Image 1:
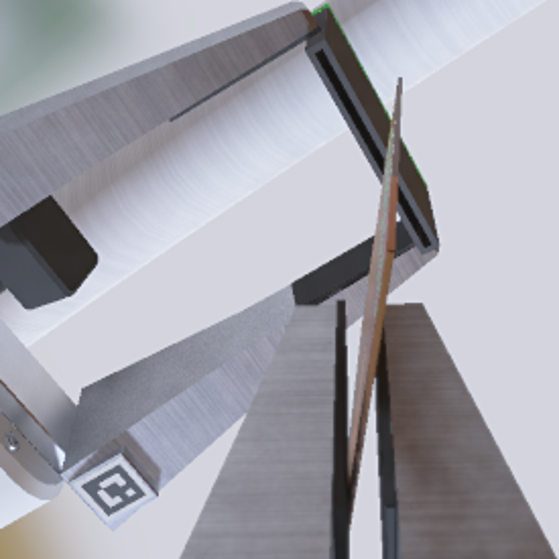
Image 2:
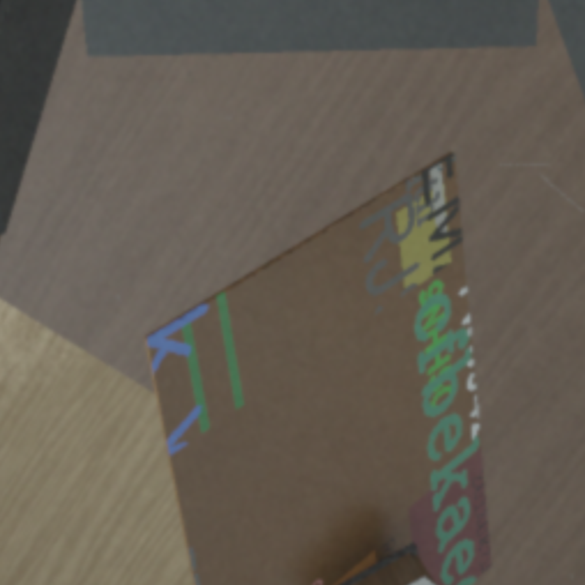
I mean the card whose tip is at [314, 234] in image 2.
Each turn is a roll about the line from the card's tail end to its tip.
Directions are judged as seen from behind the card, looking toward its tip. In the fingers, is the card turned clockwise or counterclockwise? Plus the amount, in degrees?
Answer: clockwise, 9°

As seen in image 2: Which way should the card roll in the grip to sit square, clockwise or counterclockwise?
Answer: clockwise

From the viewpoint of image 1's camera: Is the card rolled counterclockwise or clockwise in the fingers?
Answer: clockwise

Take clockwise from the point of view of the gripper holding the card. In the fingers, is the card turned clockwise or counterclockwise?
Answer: clockwise
